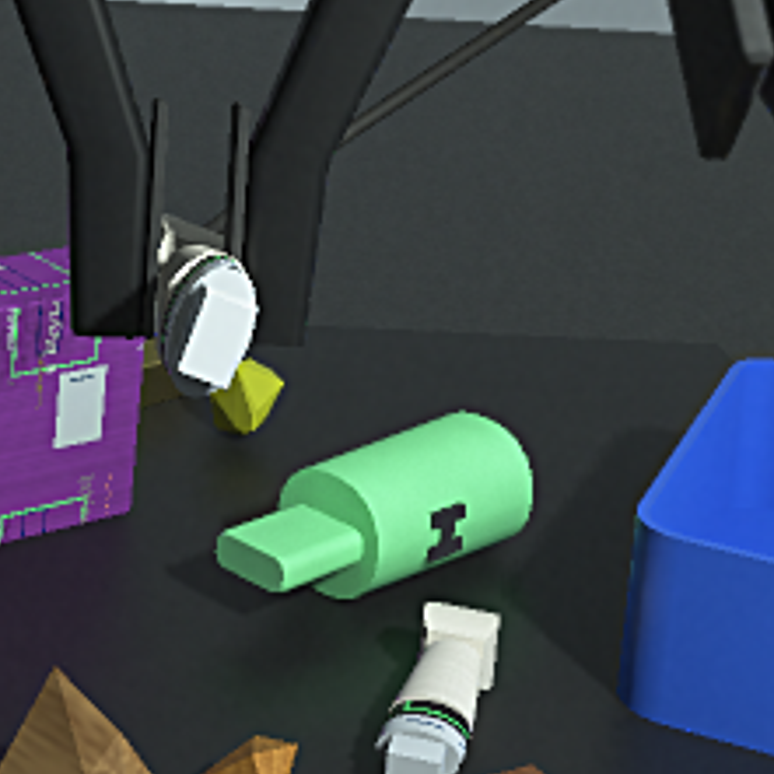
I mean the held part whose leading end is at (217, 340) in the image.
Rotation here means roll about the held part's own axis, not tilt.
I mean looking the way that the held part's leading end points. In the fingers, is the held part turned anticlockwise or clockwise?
Anticlockwise
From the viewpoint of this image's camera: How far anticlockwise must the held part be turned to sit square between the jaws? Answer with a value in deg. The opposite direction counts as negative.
18
